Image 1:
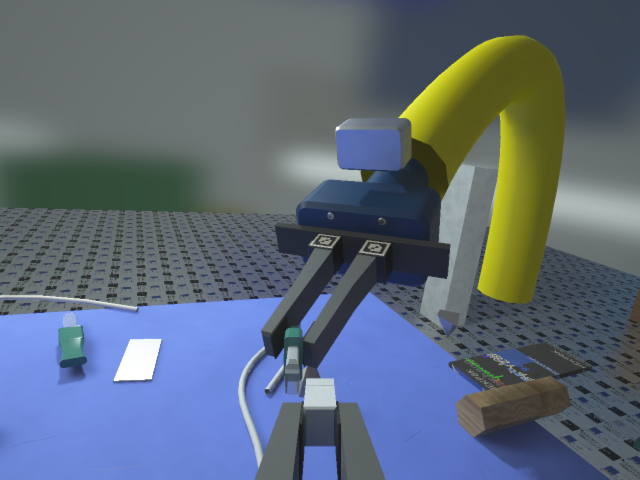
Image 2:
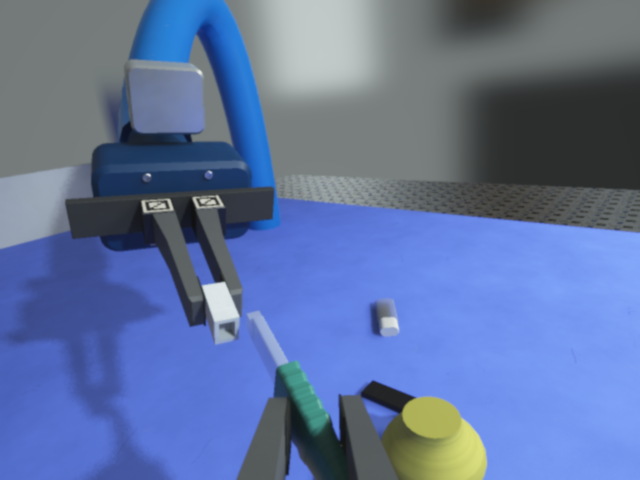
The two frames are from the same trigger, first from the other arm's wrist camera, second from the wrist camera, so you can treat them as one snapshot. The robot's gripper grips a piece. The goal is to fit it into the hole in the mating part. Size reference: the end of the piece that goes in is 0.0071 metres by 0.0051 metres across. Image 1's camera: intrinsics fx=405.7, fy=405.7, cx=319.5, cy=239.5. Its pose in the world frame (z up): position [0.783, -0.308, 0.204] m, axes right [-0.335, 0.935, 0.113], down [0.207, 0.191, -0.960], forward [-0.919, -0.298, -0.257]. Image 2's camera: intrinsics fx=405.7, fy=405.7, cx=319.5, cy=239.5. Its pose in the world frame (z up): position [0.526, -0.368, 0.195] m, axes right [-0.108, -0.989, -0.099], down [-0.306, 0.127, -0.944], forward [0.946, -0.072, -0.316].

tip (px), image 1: (291, 383)
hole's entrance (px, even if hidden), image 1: (320, 395)
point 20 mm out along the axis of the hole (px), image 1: (320, 375)
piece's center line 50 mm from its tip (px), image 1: (293, 349)
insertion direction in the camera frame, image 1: [0.00, 0.00, -1.00]
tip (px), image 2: (252, 318)
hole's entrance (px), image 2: (227, 330)
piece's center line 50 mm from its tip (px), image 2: (309, 427)
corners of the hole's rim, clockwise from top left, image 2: (219, 324), (235, 321), (234, 337), (219, 340)
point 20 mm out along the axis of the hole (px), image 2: (241, 369)
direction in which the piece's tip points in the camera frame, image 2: [-0.46, -0.51, 0.73]
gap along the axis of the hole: 0.4 mm
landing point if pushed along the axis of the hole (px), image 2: (252, 318)
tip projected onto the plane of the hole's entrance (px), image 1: (291, 383)
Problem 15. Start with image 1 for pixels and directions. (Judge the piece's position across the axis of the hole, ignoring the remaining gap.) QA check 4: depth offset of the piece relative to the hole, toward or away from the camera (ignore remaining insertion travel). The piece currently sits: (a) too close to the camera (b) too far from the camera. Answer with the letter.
a
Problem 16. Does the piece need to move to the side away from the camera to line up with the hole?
Yes
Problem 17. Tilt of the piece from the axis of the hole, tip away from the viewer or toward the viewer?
toward
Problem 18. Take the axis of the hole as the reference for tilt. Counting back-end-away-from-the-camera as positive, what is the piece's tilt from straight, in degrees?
2.1 degrees
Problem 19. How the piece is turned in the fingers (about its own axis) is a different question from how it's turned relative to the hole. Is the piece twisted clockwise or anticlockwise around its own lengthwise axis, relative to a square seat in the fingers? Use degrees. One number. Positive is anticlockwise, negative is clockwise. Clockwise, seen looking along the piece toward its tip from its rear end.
-8.1
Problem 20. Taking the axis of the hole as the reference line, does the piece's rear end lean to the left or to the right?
left
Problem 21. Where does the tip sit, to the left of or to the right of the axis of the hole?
left
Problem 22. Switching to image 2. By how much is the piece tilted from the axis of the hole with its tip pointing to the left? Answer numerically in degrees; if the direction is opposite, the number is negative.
2.3
